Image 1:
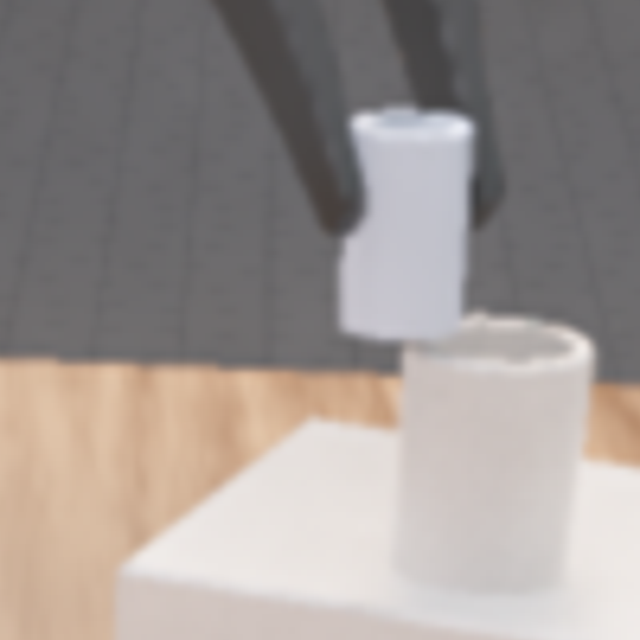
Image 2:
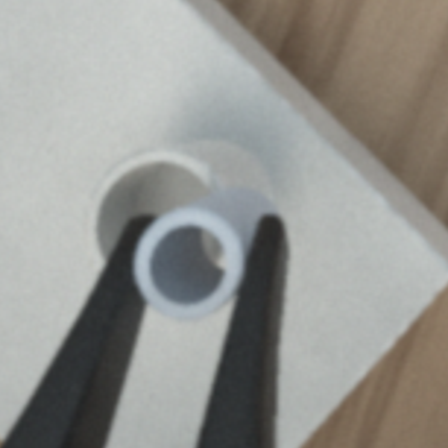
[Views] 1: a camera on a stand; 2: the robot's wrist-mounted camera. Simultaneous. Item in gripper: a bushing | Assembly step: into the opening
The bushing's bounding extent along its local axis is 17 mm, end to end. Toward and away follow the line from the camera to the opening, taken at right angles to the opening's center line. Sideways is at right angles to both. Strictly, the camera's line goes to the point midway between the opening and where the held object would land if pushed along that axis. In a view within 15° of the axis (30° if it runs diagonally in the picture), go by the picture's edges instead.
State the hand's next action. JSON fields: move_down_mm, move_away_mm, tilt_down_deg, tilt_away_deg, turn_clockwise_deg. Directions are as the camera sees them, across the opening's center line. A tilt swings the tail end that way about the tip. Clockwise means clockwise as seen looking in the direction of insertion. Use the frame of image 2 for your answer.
{"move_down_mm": -4.1, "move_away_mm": 8.2, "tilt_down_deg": -2, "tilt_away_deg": 0, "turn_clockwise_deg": 0}
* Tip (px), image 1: (399, 325)
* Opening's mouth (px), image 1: (499, 342)
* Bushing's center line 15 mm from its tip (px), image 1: (410, 143)
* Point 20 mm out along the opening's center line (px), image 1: (522, 101)
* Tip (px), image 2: (235, 235)
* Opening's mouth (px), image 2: (156, 223)
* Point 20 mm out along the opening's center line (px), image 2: (81, 247)
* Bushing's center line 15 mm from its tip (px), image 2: (193, 261)
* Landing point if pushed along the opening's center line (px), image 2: (239, 233)
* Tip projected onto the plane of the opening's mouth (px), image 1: (398, 345)
